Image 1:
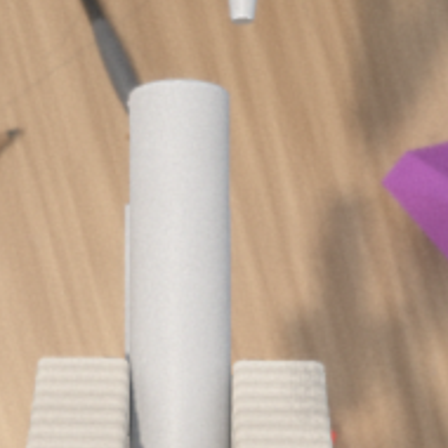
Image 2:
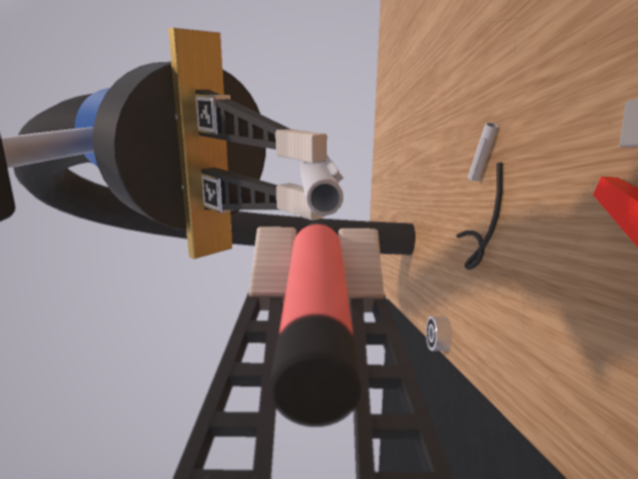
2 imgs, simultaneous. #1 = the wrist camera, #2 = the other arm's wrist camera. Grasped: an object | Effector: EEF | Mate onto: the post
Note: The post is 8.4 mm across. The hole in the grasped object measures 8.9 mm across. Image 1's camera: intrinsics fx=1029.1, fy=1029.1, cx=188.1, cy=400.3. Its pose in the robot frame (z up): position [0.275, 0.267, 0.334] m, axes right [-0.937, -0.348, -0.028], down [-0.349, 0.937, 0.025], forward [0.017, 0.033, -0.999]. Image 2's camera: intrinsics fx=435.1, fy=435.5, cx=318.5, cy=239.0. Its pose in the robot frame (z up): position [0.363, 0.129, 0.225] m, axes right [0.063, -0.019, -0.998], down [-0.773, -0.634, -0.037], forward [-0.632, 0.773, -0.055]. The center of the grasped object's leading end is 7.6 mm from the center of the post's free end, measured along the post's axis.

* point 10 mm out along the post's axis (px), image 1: (240, 113)
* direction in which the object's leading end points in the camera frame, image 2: [0.08, 0.32, -0.94]
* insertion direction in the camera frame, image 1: [0.02, -1.00, -0.07]
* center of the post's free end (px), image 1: (242, 21)
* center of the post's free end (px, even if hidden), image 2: (317, 227)

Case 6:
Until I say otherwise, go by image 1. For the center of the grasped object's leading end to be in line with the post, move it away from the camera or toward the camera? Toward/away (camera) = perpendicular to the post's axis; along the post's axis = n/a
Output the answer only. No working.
toward

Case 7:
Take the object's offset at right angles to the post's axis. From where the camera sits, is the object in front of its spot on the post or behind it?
behind
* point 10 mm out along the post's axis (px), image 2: (317, 217)
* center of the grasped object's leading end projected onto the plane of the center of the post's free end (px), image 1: (180, 25)
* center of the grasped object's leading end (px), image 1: (179, 94)
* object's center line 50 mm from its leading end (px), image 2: (314, 169)
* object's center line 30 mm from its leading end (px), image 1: (180, 359)

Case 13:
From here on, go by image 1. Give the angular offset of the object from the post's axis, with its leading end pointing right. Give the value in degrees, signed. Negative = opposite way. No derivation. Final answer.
-1
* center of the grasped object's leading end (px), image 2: (324, 198)
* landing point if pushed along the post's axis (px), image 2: (325, 204)

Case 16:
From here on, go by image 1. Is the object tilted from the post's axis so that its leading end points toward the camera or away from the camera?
away
